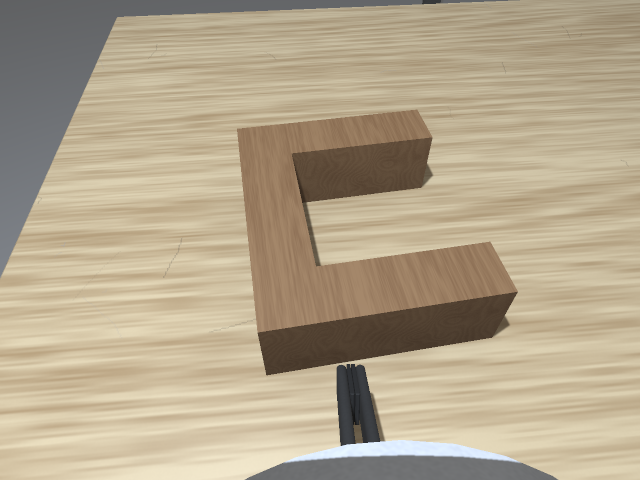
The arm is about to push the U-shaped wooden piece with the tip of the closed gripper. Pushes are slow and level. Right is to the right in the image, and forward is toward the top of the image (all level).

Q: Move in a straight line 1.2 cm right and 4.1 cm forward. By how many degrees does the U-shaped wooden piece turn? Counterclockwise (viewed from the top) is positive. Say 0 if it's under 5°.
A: 7

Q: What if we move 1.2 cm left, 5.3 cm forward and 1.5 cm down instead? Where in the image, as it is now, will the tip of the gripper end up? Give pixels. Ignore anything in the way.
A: (316, 274)

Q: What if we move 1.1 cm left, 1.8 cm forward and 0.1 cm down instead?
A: (316, 330)

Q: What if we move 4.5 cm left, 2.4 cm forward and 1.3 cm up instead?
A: (218, 293)
